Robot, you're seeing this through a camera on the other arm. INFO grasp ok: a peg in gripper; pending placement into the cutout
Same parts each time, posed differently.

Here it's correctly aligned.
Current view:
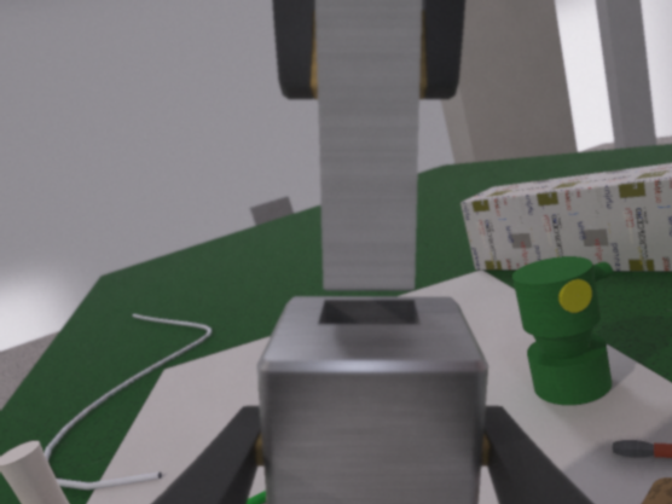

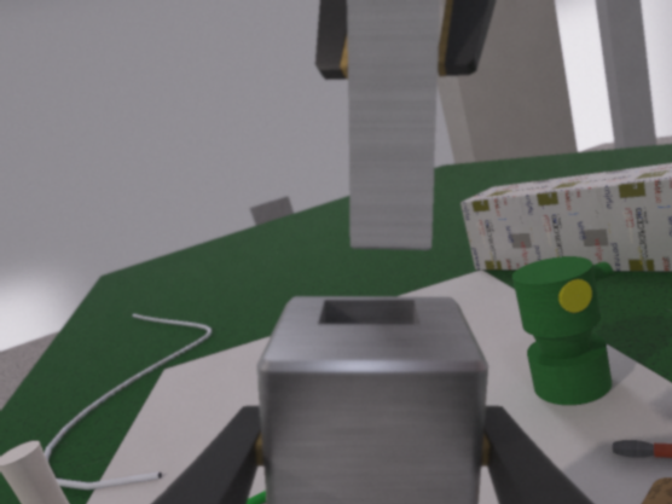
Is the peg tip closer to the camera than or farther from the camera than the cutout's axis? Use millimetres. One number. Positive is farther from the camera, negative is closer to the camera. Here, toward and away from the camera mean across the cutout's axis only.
14
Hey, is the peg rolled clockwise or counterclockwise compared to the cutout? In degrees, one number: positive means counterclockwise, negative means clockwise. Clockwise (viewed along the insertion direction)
-5
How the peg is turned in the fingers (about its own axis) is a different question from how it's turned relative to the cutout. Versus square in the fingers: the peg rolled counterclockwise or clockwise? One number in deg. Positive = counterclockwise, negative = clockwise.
13
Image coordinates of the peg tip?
[392, 243]
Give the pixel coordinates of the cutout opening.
[369, 311]
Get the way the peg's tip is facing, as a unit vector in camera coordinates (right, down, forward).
[0.00, 0.96, 0.29]

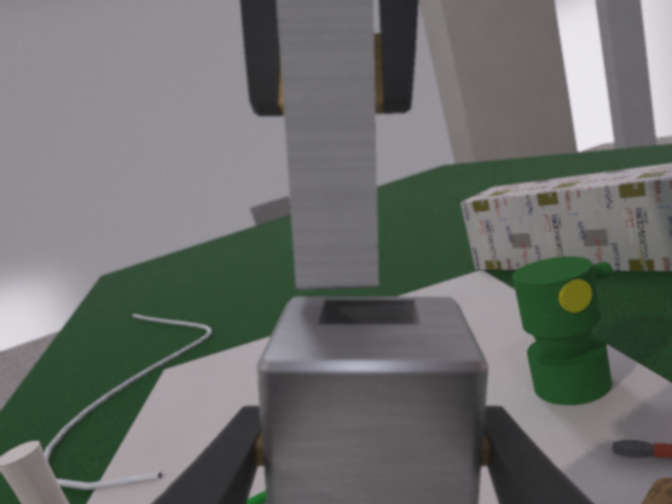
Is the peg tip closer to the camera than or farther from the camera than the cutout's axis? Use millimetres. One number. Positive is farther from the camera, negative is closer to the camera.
10
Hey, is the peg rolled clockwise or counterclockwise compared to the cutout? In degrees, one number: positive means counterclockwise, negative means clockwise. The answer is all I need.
1
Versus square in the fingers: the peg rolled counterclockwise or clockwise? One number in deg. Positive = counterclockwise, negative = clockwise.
0
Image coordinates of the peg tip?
[338, 281]
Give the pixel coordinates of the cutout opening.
[369, 311]
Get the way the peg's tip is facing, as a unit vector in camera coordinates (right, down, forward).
[0.02, 0.96, 0.29]

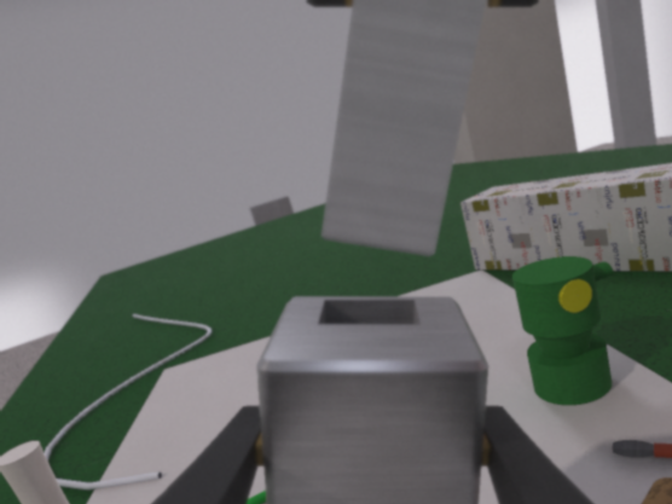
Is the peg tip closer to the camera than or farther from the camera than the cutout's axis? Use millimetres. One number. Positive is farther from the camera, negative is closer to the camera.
-18
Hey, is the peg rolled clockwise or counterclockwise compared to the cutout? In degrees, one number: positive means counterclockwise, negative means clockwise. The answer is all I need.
0
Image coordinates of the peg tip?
[377, 240]
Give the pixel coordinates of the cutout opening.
[369, 311]
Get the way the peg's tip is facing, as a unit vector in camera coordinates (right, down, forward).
[-0.16, 0.94, 0.29]

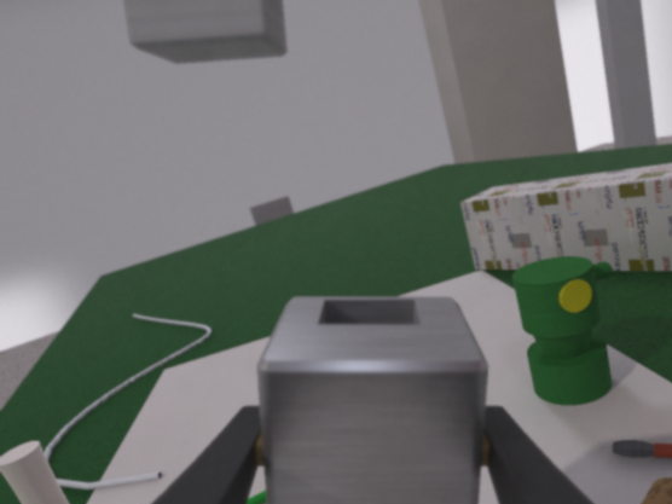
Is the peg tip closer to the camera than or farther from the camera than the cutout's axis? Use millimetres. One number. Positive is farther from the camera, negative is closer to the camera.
-21
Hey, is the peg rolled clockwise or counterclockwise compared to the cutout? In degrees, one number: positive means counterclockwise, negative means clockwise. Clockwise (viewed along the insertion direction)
-4
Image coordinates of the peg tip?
[215, 52]
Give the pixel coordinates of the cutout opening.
[369, 311]
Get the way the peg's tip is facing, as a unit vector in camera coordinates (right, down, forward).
[0.05, 0.97, 0.25]

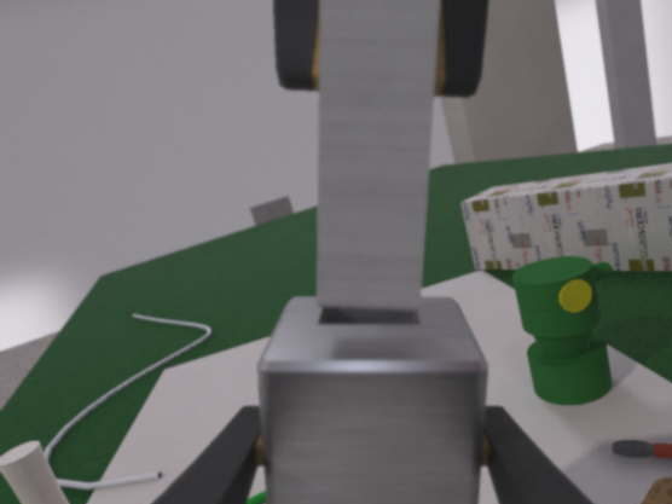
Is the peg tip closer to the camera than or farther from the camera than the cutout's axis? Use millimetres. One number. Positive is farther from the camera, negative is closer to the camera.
-13
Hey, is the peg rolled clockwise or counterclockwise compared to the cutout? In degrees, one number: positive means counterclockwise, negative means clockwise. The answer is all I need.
-2
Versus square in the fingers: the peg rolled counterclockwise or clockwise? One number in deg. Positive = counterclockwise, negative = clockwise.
-3
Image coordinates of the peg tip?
[369, 299]
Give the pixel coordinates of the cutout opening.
[369, 311]
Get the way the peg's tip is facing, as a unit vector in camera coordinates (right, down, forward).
[-0.04, 0.97, 0.25]

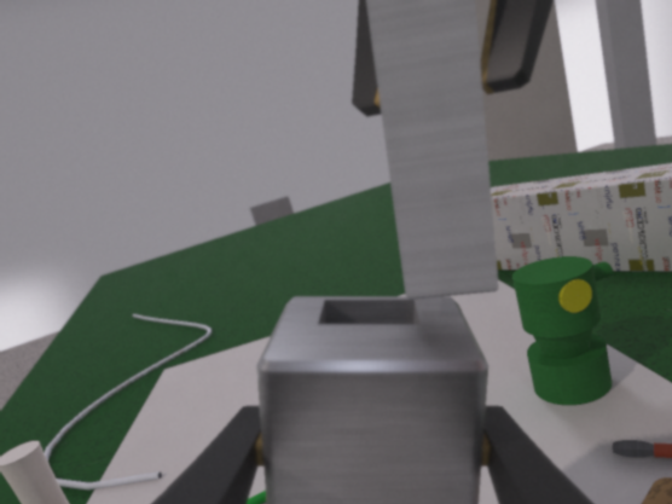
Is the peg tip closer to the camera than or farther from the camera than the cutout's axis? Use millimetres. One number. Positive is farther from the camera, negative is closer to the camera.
0
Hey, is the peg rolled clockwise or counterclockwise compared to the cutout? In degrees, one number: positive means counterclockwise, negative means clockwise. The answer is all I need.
-9
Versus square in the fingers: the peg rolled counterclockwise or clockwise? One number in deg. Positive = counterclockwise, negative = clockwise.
28
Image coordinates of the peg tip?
[452, 286]
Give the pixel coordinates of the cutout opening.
[369, 311]
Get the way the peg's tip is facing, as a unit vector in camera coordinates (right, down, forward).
[0.14, 0.95, 0.28]

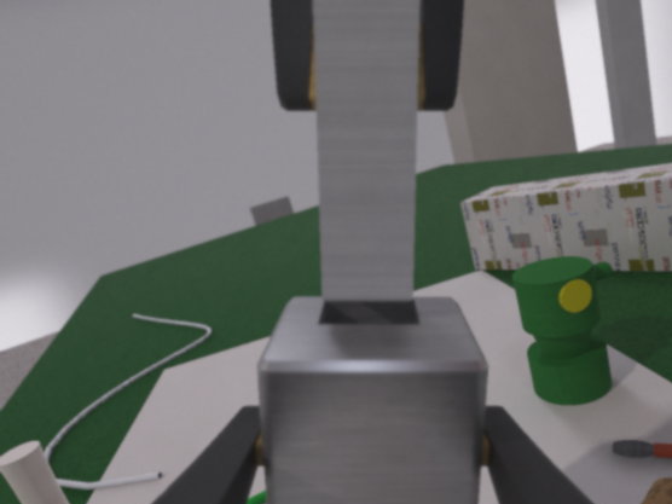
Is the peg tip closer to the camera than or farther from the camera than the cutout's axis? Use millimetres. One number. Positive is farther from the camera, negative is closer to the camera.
0
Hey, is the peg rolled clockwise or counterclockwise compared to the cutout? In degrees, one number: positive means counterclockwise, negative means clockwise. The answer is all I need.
0
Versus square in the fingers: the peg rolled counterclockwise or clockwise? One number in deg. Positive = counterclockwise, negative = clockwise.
0
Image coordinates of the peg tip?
[367, 292]
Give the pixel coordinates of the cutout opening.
[369, 311]
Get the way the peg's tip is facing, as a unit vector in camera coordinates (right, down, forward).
[0.00, 0.96, 0.29]
